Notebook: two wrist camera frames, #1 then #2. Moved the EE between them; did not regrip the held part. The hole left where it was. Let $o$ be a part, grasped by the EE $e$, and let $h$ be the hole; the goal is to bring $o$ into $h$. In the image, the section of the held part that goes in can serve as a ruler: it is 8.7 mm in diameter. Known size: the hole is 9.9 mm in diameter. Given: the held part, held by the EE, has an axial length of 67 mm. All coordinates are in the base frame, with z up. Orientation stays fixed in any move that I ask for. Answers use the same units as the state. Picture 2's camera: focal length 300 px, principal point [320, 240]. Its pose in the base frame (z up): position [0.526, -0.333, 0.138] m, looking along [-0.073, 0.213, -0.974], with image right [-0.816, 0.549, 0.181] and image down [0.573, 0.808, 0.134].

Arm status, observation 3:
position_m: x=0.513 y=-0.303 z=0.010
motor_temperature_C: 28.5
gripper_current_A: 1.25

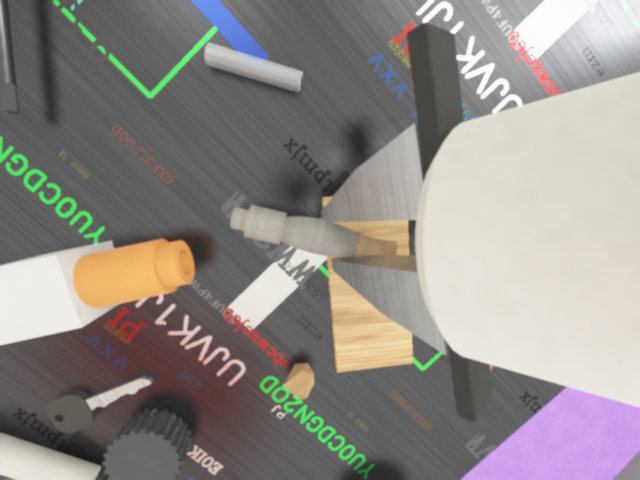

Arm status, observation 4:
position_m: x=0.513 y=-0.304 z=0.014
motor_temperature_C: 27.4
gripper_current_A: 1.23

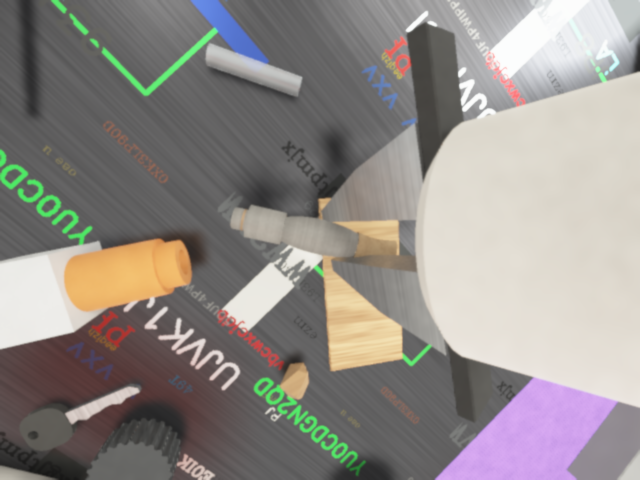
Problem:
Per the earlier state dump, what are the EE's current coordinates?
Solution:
x=0.513 y=-0.304 z=0.014
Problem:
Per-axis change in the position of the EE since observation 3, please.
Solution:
x=0.000 y=-0.001 z=0.004
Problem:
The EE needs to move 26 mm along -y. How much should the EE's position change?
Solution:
x=0.000 y=-0.026 z=0.000
